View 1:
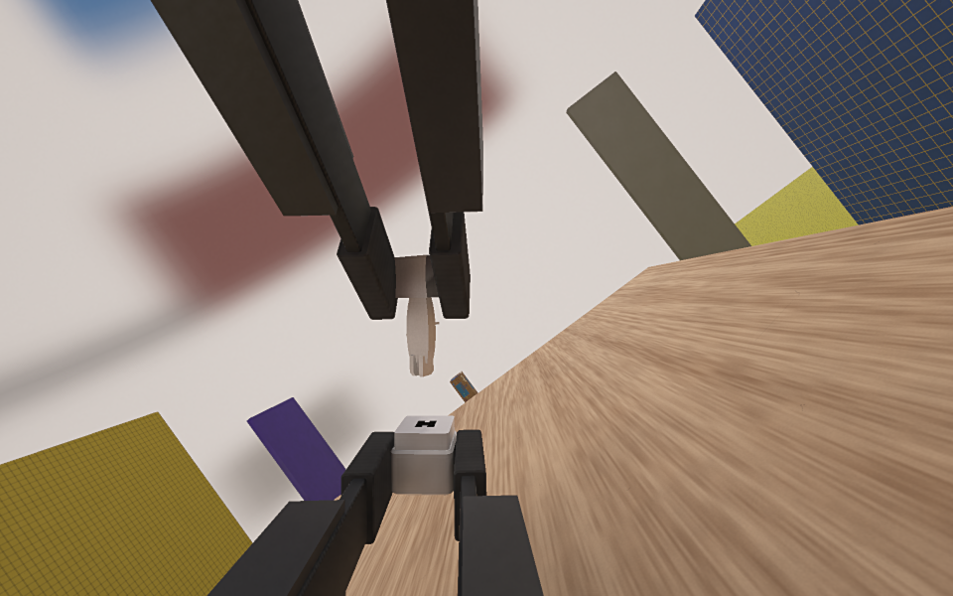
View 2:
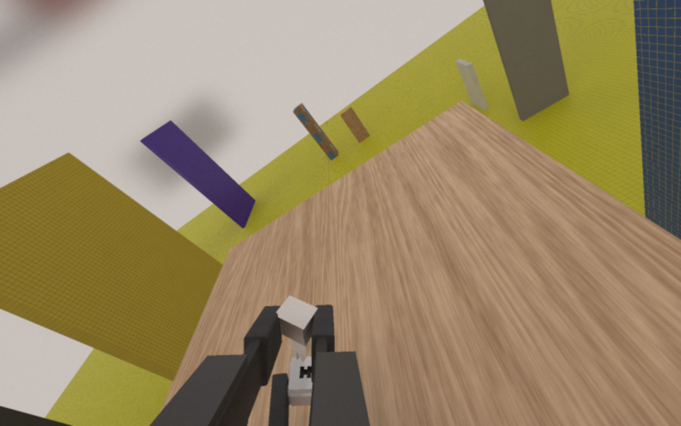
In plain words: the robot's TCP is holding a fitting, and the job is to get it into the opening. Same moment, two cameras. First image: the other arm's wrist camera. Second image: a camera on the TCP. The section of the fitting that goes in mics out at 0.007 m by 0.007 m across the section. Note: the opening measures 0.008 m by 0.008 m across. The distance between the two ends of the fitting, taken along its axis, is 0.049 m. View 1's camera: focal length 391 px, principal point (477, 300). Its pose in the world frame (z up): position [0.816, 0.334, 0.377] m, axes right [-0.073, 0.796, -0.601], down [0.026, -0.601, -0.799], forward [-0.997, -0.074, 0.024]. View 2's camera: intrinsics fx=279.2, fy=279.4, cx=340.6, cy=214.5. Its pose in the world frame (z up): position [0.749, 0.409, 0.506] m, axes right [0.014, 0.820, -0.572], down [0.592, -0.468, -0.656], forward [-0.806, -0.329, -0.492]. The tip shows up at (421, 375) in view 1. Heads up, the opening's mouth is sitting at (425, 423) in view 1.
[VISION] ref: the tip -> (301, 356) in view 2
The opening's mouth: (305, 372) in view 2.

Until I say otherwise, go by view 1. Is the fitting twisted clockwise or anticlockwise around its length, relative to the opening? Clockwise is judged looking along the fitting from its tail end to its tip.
clockwise
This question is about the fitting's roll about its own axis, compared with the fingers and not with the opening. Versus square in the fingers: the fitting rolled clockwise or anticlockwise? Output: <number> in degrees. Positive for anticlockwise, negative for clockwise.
-28.8
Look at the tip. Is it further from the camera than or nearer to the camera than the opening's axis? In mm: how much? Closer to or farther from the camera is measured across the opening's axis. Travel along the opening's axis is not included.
0.8 mm further
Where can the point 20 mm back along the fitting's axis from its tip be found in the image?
(420, 327)
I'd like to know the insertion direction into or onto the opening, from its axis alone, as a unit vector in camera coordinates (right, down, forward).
[0.01, 1.00, 0.02]
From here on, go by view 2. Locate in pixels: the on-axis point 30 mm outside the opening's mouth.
(303, 349)
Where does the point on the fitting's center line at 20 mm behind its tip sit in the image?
(299, 340)
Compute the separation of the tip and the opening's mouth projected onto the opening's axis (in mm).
20.2
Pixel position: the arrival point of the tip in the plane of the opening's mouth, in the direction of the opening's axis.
(303, 371)
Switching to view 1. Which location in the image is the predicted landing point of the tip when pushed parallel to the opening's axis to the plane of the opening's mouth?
(422, 423)
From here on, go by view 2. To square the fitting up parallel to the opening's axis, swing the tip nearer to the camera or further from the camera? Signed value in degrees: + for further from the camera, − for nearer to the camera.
0.4
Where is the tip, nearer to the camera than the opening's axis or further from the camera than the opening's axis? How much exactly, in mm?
0.8 mm further
